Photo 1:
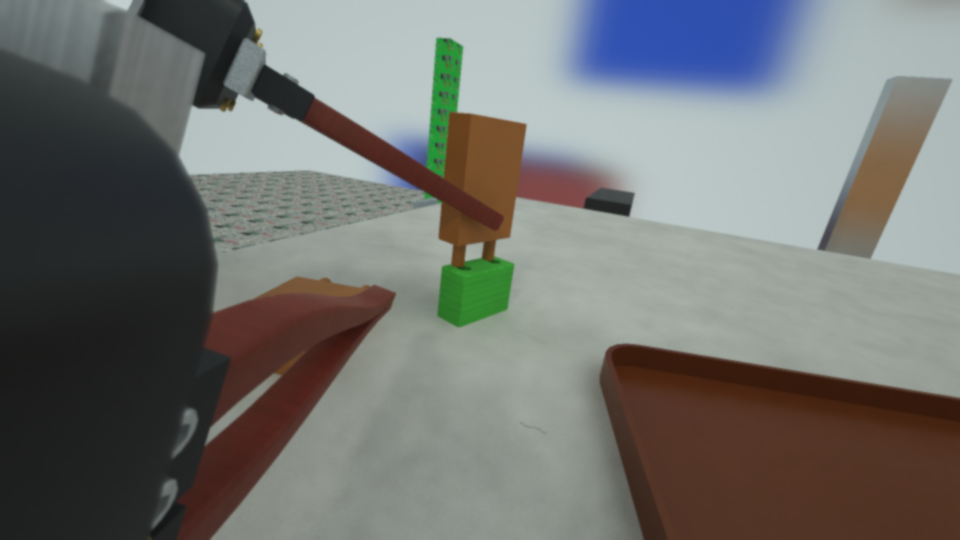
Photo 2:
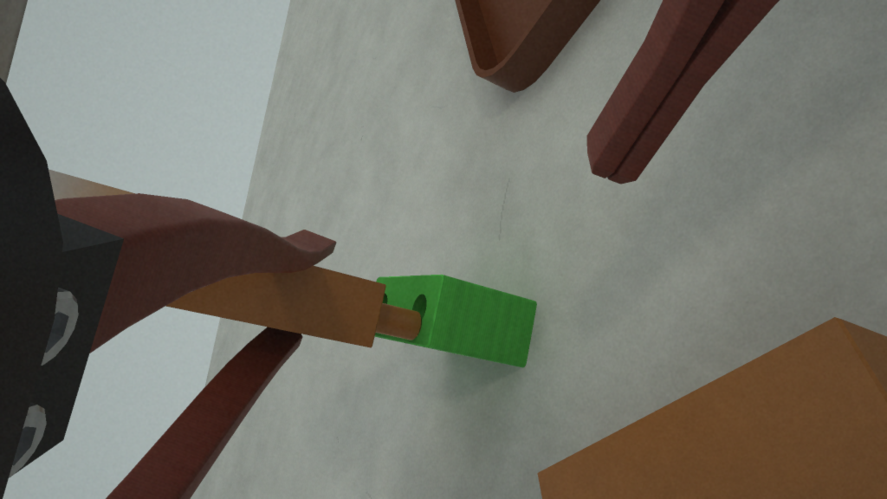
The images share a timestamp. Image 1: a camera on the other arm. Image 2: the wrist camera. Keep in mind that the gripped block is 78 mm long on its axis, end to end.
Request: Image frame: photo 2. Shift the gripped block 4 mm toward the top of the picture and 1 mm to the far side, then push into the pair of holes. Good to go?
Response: Yes. It's already straight, so go ahead.

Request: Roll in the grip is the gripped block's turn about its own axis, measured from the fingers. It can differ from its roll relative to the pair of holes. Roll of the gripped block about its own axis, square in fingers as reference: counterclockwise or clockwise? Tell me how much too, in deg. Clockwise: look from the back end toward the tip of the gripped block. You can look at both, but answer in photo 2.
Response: Counterclockwise, 20°
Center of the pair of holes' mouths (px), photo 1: (479, 264)
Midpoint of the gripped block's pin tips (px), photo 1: (473, 262)
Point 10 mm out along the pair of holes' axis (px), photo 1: (482, 247)
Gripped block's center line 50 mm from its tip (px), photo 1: (483, 173)
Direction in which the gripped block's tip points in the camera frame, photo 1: [-0.12, 0.94, 0.32]
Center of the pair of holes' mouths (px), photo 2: (398, 307)
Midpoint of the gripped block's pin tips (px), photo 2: (395, 323)
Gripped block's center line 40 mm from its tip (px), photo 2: (248, 289)
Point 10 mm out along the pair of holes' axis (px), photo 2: (365, 299)
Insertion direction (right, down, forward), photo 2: [0.85, 0.26, 0.45]
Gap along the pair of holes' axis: 0 mm
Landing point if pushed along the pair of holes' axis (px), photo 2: (396, 323)
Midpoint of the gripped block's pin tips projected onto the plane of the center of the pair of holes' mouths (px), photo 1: (473, 262)
